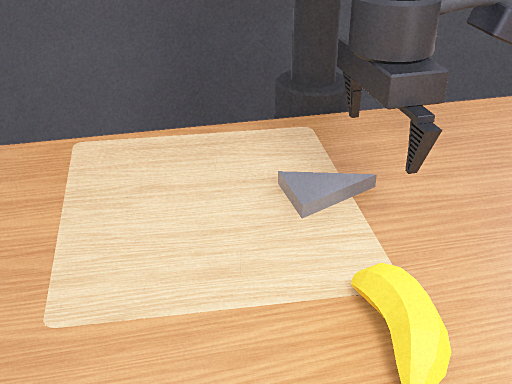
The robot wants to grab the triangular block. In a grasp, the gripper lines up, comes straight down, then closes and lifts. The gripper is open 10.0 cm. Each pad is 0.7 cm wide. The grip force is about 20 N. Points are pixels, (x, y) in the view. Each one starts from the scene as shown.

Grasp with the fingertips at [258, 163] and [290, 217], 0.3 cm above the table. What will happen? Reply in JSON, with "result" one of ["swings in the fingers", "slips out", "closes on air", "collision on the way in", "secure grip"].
{"result": "closes on air"}

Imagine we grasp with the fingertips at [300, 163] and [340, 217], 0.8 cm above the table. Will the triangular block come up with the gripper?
Yes

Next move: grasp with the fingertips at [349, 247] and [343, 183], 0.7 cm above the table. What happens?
A finger hits the triangular block on the way in.
